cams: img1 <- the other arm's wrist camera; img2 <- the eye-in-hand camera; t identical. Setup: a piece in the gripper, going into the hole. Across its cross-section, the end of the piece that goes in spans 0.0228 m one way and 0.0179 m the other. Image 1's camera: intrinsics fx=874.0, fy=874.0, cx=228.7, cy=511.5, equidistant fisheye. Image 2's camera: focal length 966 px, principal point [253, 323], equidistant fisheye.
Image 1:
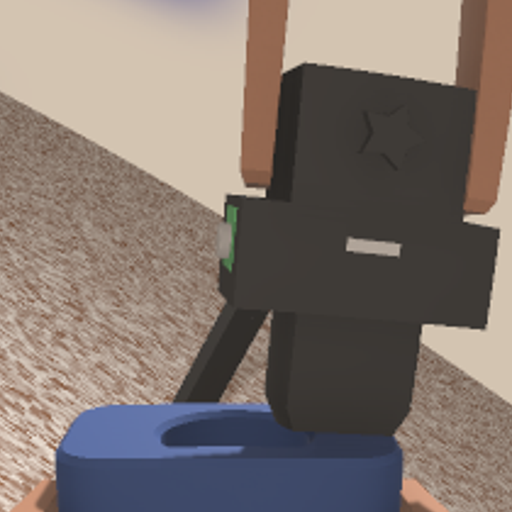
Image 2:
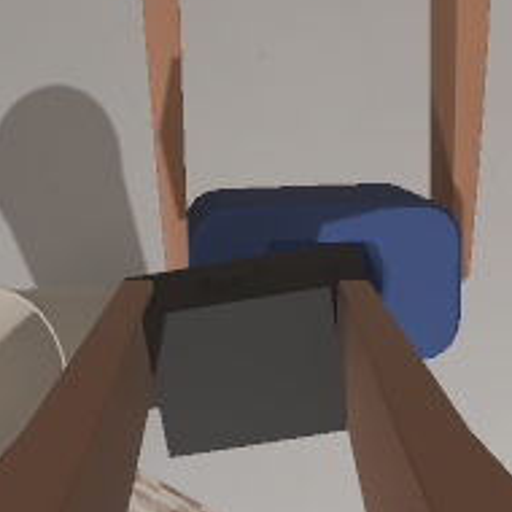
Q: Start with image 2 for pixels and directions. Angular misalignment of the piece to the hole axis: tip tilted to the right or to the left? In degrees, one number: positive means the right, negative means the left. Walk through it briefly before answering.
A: Tip at [244, 289]
50 mm back along its center line: [247, 368]
If it were straight, that would be at [278, 366]
The difference has a component of 31.2 px to the left
At about 7.37 px/mm, that's 31.2 / 7.37 = 4.2 mm
Its back end leans asin(4.2 / 50) = 5° that way, so its tip points to the right
So: 5

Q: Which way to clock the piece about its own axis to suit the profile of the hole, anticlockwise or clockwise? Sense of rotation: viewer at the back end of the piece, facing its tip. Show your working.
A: Across its tip, its midline runs from [194, 297] to [294, 281]
Matched to the hole, that would run from [193, 290] to [295, 287]
So it's rolled about 7° anticlockwise
So: Clockwise

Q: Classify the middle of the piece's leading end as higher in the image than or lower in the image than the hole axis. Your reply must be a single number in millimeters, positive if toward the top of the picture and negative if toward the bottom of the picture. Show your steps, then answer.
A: Tip at [244, 289], hole at [325, 278]
Gap along the axis ≈ 1.1 mm
Pushed straight in, it lands at [243, 287]
Its miss has a component of 7.9 px toward the bottom of the picture
Scale that way ≈ 5.24 px/mm
Offset = 7.9 / 5.24 = 1.5 mm
So: -1.5

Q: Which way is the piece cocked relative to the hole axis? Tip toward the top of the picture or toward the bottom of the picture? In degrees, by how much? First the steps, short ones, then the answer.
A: Tip at [244, 289]
50 mm back along its center line: [247, 368]
If it were straight, that would be at [278, 366]
The difference has a component of 2.0 px toward the bottom of the picture
At about 7.09 px/mm, that's 2.0 / 7.09 = 0.3 mm
Its back end leans asin(0.3 / 50) = 0° that way
So: 0°
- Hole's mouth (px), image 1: [235, 431]
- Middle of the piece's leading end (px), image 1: [334, 423]
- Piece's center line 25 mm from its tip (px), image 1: [353, 263]
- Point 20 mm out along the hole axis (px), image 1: [235, 302]
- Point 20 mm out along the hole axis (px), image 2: [346, 302]
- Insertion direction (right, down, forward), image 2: [-0.10, -0.24, 0.96]
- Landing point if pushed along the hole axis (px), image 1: [334, 430]

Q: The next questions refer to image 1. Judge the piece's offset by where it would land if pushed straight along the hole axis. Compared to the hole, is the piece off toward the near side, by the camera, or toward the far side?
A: Toward the far side, 2.1 mm.

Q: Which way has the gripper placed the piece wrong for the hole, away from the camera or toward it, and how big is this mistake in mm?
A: Away from the camera, 2.1 mm.
